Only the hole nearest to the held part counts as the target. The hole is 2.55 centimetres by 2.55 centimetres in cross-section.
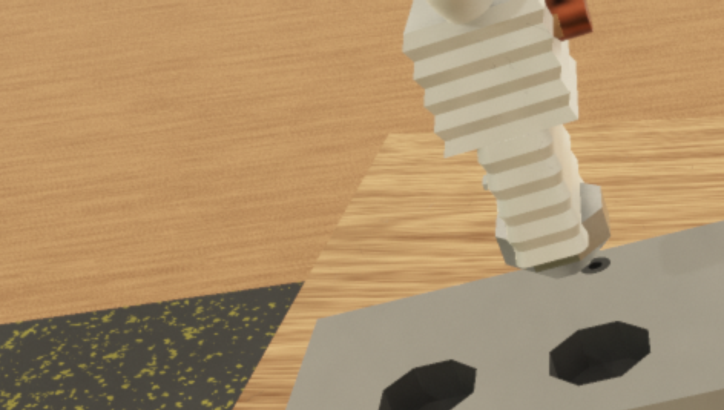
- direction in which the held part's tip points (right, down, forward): [0.30, 0.78, 0.55]
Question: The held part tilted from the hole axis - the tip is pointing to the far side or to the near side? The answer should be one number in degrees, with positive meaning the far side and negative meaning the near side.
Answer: +2.0
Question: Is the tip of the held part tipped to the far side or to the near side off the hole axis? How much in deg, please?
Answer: far side, 2.0 degrees
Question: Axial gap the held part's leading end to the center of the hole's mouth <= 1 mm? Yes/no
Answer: no
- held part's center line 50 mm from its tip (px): [499, 68]
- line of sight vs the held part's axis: 60.8 degrees
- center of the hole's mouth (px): [598, 352]
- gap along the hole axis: 25.6 mm
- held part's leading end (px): [566, 264]
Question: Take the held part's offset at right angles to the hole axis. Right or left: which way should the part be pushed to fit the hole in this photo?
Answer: It should be pushed to the right.
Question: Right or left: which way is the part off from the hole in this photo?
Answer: It's off to the left.
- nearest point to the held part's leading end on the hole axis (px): [571, 263]
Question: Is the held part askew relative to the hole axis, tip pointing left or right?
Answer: right
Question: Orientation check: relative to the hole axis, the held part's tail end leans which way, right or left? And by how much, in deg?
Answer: left, 1.7 degrees
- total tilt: 2.6 degrees
